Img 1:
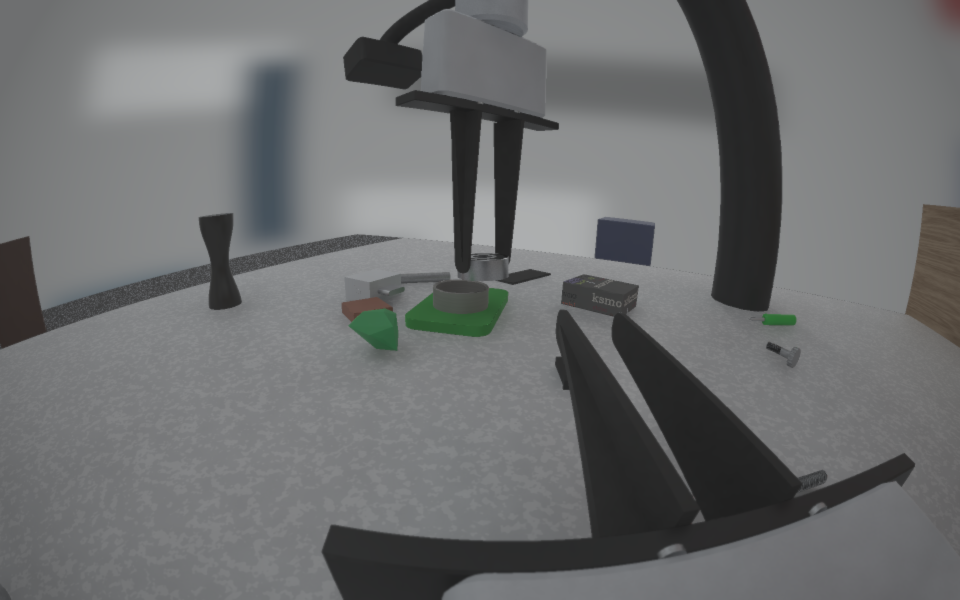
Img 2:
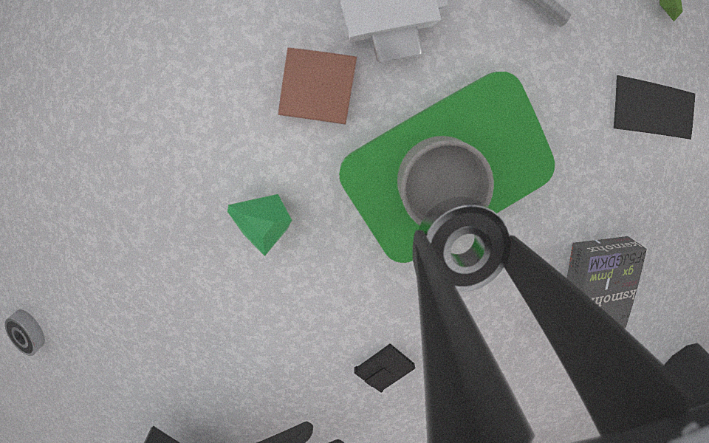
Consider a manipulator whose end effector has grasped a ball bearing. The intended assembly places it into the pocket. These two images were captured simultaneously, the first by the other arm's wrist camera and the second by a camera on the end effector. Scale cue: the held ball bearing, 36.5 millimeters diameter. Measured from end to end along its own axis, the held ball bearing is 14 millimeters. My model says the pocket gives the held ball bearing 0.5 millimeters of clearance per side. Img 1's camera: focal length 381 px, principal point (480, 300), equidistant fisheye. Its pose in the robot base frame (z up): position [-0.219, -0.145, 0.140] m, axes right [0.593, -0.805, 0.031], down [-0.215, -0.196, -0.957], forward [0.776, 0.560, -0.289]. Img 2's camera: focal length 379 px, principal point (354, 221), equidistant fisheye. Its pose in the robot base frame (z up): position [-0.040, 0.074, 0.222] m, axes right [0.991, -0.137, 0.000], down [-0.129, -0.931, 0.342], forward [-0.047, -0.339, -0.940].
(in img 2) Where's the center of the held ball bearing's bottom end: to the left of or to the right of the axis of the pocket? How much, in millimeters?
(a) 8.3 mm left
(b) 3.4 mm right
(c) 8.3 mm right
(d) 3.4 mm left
b
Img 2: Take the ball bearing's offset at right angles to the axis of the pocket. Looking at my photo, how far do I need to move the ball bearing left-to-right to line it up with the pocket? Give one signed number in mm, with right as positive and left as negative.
-3.4 mm
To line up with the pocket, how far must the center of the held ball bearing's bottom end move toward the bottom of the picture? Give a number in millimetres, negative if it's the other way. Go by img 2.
-19.0
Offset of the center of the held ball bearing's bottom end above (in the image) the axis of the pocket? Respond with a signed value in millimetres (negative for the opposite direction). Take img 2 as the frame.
-19.0
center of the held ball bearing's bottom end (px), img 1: (482, 275)
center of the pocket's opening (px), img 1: (460, 285)
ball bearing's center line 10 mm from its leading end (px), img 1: (482, 262)
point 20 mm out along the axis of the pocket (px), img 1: (461, 259)
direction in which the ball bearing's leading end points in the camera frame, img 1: [0.01, 0.97, 0.26]
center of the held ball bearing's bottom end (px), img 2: (458, 238)
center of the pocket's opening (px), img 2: (448, 188)
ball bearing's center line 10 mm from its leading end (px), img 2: (465, 247)
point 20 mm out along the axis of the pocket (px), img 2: (461, 202)
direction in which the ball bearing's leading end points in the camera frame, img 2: [0.00, -0.29, 0.96]
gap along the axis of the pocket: 10.6 mm
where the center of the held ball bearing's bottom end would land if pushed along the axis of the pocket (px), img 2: (452, 229)
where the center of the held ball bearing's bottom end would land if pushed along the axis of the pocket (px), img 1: (482, 290)
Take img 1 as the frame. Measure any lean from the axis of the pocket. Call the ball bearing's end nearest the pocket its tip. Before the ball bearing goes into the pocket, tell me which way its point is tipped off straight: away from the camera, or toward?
Toward
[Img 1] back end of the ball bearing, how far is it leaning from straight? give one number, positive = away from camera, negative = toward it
+2°
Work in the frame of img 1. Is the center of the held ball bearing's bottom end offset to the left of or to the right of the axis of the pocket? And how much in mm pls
right, 15.8 mm
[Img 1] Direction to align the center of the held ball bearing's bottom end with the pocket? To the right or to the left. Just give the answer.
left
